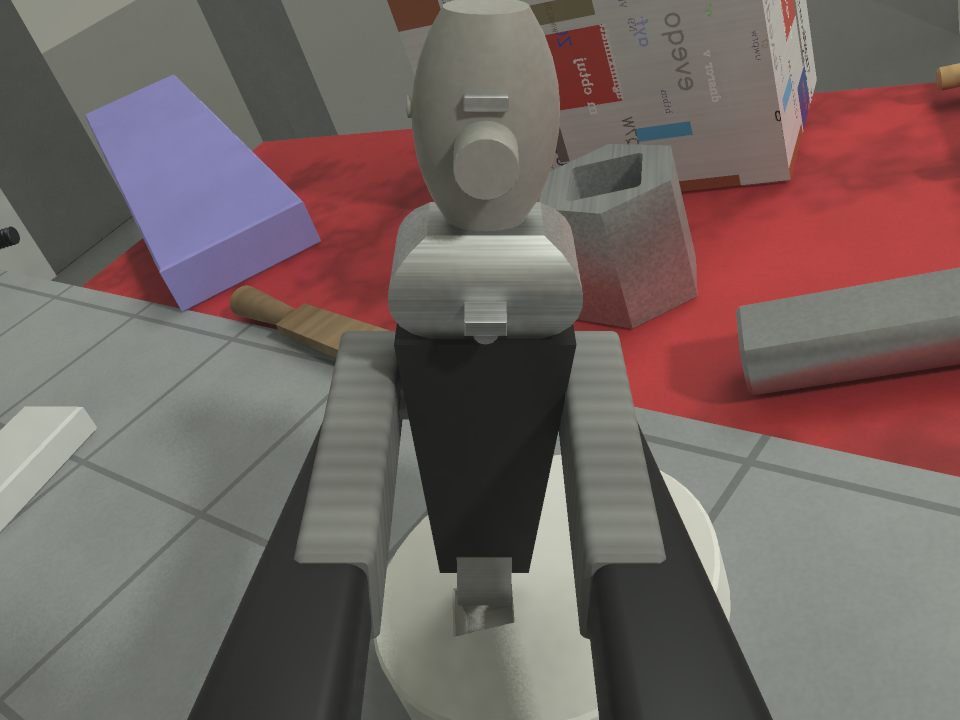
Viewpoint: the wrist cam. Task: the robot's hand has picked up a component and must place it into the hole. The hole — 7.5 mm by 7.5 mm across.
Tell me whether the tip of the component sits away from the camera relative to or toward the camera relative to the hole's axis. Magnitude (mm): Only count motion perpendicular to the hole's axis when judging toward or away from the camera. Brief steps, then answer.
Tip at (484, 586), hole at (482, 605)
Gap along the axis ≈ 2.0 mm
Pushed straight in, it lands at (489, 597)
Its miss has a component of 4.4 px away from the camera
Scale that way ≈ 5.77 px/mm
Offset = 4.4 / 5.77 = 0.8 mm
Final answer: 0.8 mm away
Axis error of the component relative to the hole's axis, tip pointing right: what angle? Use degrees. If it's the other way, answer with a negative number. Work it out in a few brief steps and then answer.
Tip at (484, 586)
50 mm back along its center line: (485, 226)
If it were straight, that would be at (329, 250)
The difference has a component of 149.3 px right
At about 10.18 px/mm, that's 149.3 / 10.18 = 14.7 mm
Its top leans asin(14.7 / 50) = 17° that way, so its tip points left
Final answer: -17
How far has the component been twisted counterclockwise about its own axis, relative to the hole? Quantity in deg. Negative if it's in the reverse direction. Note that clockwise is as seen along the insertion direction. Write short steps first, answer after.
Across its tip, its midline runs from (458, 586) to (510, 586)
Matched to the hole, that would run from (458, 587) to (510, 585)
So it's rolled about 2° clockwise
Final answer: -2
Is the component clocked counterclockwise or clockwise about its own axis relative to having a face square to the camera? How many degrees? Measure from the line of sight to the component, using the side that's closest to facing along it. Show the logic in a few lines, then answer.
Across its tip, its midline runs from (458, 586) to (510, 586)
Square to the camera, that would run from (458, 586) to (510, 586)
So it's rolled about 0°
Final answer: 0°
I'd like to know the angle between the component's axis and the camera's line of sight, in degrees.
43
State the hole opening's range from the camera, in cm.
13.0 cm
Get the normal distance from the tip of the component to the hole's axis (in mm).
1.4
